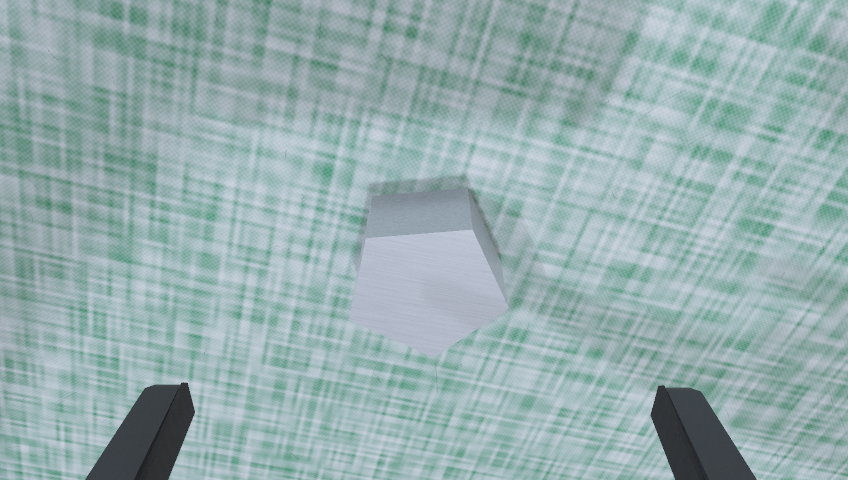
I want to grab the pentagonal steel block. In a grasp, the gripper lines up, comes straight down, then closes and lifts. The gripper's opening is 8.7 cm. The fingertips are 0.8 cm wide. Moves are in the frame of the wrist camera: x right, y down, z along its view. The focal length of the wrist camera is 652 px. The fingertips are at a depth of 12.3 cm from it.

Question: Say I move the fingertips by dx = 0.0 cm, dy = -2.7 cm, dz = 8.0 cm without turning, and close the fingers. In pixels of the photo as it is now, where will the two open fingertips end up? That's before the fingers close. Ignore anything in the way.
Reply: (282, 248) and (562, 250)

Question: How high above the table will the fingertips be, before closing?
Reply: 1.5 cm

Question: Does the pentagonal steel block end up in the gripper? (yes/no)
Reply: yes
